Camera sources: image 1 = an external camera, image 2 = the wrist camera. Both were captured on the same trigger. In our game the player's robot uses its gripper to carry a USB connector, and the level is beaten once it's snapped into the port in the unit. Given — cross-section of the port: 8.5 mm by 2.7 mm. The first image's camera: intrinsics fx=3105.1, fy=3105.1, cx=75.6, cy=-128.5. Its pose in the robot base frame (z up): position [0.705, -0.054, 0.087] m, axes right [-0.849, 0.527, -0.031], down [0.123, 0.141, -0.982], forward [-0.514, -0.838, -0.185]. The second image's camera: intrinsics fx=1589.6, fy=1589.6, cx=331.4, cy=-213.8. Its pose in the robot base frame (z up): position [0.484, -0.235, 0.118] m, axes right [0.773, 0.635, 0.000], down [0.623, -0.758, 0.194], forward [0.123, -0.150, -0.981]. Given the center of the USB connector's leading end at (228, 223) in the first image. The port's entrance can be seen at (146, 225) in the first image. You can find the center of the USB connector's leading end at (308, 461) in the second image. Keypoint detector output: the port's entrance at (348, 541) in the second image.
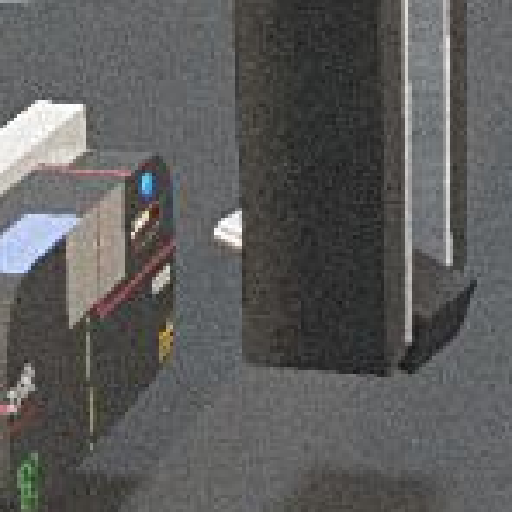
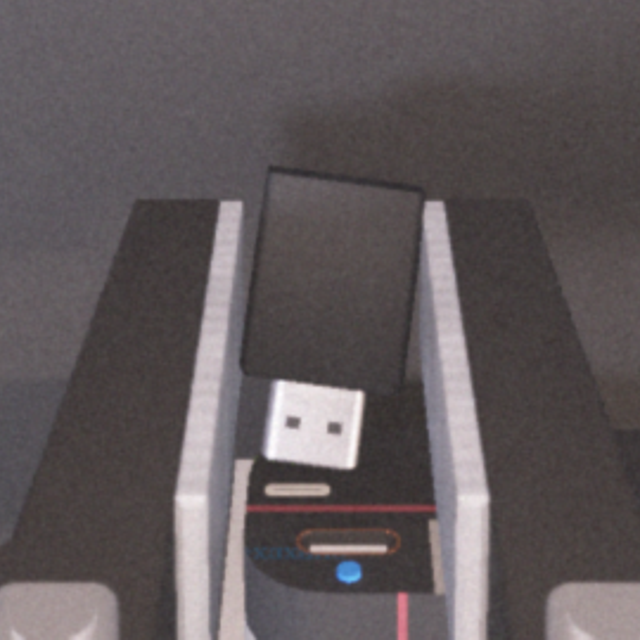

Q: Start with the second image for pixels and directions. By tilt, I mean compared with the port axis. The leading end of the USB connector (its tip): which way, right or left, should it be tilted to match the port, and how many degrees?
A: Right, 8°

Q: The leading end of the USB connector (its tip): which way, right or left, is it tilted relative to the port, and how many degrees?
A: Left, 8°

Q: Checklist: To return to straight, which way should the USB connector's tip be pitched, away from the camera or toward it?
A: The tip should be pitched 19° away from the camera.

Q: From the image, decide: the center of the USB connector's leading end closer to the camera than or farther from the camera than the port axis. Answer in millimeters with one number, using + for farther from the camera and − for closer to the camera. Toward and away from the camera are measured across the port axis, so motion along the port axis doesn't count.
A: 0.4
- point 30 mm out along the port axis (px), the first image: (441, 246)
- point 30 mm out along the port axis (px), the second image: (349, 223)

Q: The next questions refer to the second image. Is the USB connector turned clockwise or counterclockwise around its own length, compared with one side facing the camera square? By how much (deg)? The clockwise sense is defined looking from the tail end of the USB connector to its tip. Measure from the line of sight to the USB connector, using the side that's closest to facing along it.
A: 3° counterclockwise
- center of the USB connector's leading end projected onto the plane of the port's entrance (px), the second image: (308, 538)
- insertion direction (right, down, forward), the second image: [0.00, 0.98, 0.19]
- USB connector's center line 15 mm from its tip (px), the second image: (331, 284)
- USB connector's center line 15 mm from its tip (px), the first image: (361, 286)
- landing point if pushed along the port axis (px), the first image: (156, 218)
